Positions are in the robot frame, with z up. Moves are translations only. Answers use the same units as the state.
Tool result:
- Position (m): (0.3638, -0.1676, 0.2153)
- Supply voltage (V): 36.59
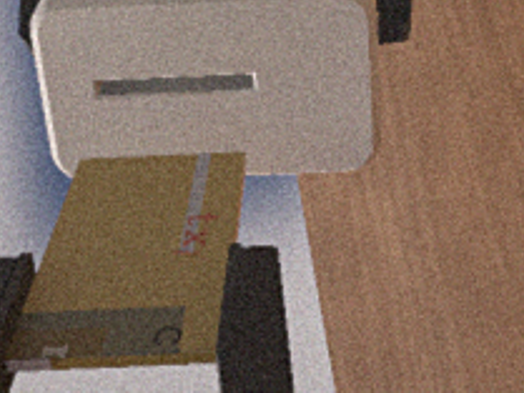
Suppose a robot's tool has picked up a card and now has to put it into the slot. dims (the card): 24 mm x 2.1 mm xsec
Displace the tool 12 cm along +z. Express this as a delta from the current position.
(0.0000, 0.0000, 0.1200)
